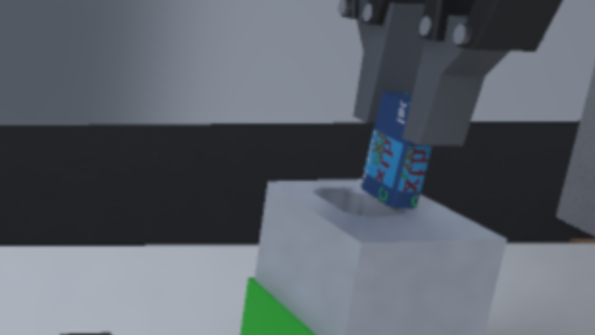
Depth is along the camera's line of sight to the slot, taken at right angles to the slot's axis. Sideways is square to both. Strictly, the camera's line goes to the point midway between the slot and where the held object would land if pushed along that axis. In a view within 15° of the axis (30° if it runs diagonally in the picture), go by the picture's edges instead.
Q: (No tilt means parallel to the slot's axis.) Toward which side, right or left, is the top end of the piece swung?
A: right

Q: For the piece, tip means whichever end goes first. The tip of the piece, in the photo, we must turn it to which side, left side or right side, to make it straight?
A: right

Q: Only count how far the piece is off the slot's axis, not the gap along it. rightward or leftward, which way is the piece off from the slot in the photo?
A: rightward

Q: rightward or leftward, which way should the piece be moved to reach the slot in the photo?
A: leftward

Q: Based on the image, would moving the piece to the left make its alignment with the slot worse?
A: No

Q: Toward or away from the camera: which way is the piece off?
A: Away from the camera

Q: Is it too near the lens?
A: No
